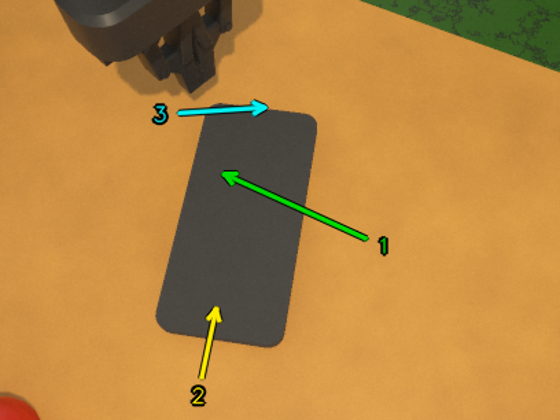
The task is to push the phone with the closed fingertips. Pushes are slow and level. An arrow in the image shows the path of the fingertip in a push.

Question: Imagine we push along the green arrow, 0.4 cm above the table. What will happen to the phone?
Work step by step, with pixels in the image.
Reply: The push goes from (365, 238) to (224, 174).
In the image, it goes mostly left.
The center of mass is at (242, 216).
The push's line passes above the center of mass.
Pushing left, above the center of mass, turns it counterclockwise.
Answer: It slides, and turns counterclockwise by about 35° (seen from above).
